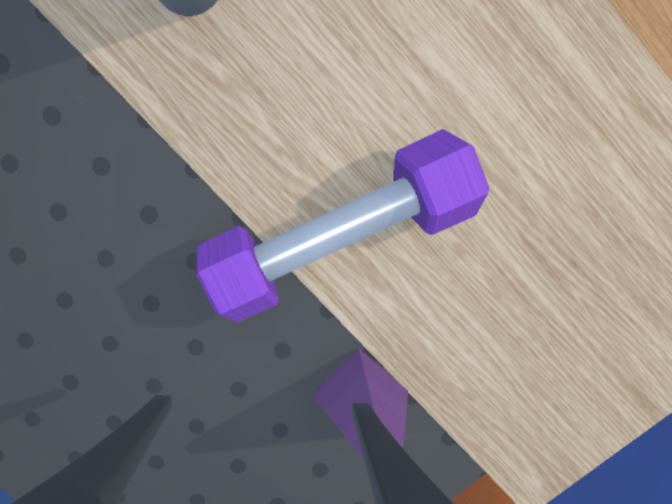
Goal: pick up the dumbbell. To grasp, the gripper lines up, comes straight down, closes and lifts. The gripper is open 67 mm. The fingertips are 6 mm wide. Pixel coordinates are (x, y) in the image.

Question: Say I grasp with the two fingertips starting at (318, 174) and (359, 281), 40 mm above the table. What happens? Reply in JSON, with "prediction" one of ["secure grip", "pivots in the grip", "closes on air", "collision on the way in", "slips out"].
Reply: {"prediction": "closes on air"}
